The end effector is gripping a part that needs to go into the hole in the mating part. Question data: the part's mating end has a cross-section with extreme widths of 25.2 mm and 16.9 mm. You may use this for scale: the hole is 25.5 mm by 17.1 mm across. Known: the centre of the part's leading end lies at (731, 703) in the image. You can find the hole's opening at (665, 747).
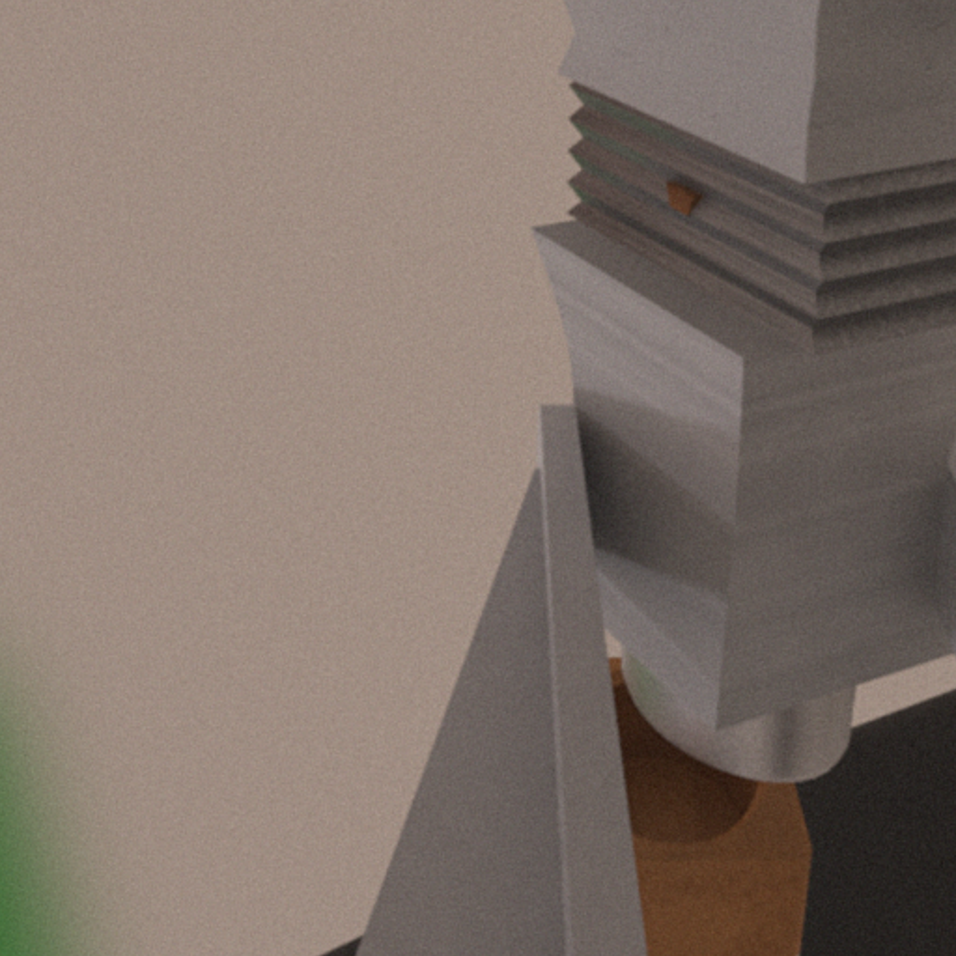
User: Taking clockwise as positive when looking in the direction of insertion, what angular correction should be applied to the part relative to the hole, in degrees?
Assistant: 27°
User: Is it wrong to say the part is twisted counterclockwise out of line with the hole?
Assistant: No
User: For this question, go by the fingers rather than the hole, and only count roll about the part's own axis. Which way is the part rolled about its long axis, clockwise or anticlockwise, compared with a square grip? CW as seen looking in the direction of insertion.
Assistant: Anticlockwise
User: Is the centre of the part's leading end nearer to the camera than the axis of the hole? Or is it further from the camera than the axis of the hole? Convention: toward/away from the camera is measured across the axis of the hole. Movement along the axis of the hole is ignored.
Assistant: Nearer
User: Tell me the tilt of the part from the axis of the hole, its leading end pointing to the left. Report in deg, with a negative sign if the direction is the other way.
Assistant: 0
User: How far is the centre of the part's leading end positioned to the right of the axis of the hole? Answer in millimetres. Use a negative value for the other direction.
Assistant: 6
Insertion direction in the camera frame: [0.00, 0.88, 0.47]
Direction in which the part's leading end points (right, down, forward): [0.00, 0.88, 0.47]
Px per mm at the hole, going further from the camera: 6.4
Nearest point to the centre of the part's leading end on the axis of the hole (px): (670, 672)
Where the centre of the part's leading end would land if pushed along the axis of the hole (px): (724, 779)
